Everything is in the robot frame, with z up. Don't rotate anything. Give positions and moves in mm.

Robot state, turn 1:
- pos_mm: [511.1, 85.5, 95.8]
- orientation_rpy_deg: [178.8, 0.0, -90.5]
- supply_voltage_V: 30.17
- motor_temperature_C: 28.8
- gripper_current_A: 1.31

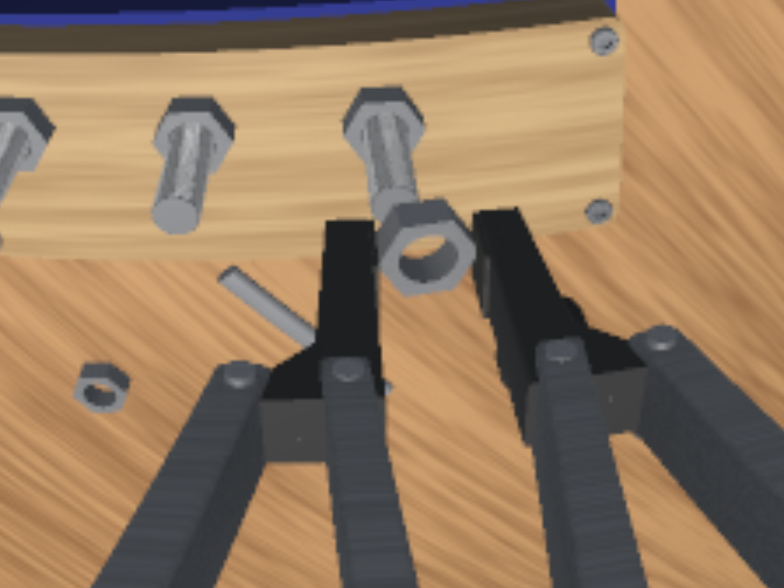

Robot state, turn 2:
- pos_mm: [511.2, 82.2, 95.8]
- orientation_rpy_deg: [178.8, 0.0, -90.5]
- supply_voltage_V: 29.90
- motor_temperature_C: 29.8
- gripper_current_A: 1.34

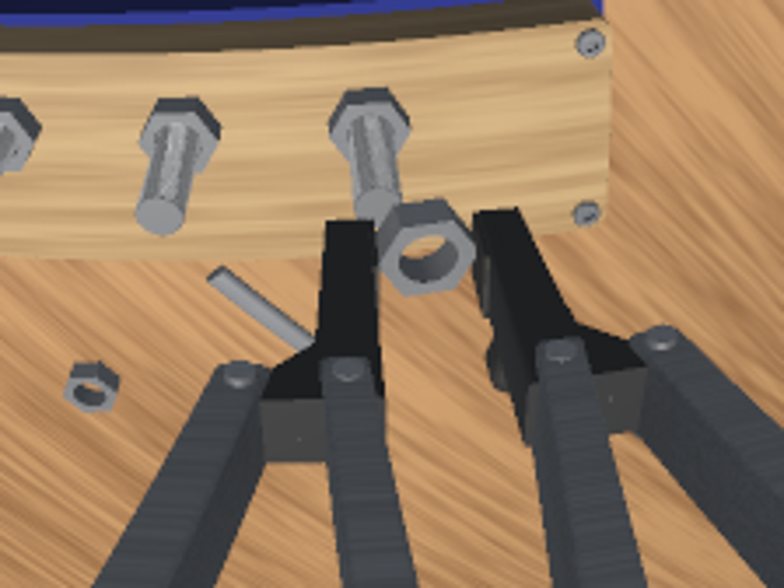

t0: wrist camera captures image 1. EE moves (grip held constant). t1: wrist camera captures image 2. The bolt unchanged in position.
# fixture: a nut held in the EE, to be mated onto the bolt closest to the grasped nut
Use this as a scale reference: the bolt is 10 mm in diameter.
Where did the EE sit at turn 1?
[511.1, 85.5, 95.8]
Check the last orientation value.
[178.8, 0.0, -90.5]
